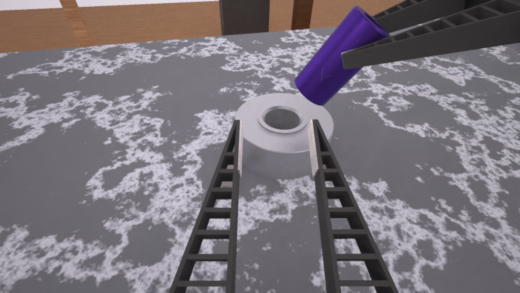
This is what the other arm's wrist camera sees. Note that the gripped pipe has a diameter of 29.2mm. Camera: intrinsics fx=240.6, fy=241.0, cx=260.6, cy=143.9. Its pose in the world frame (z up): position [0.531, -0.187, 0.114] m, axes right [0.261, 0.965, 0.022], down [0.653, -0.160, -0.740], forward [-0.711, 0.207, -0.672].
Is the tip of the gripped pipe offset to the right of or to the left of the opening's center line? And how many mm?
right, 19 mm
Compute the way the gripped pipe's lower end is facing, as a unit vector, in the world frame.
[-0.22, -0.46, -0.86]
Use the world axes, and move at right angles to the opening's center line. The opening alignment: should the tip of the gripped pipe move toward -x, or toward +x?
-x
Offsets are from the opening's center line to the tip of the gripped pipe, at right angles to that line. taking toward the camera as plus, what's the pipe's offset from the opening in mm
+6 mm
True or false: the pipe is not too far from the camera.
True
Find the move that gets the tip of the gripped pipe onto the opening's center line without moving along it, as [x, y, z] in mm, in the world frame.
[-14.0, -14.3, 0.0]
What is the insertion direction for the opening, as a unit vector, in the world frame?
[0.00, 0.00, -1.00]
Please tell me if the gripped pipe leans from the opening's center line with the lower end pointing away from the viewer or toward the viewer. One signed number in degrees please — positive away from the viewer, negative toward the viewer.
0
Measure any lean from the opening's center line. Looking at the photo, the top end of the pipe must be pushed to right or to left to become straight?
left
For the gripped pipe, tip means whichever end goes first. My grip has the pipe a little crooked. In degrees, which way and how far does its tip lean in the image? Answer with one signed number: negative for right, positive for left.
31°
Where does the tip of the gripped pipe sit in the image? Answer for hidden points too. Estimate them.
(310, 90)
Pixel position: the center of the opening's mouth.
(282, 117)
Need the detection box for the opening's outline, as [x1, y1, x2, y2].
[264, 107, 300, 128]
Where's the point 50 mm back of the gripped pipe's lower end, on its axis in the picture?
(364, 32)
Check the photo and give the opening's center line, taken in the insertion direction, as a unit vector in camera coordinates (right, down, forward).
[-0.02, 0.74, 0.67]
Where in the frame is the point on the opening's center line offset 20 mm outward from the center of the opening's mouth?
(284, 96)
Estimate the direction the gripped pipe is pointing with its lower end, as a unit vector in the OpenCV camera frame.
[-0.52, 0.57, 0.64]
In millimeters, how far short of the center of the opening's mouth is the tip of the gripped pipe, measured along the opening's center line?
31 mm
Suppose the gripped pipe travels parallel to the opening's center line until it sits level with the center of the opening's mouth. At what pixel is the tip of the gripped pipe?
(304, 124)
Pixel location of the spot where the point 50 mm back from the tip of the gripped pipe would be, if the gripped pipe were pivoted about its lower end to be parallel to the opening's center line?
(323, 16)
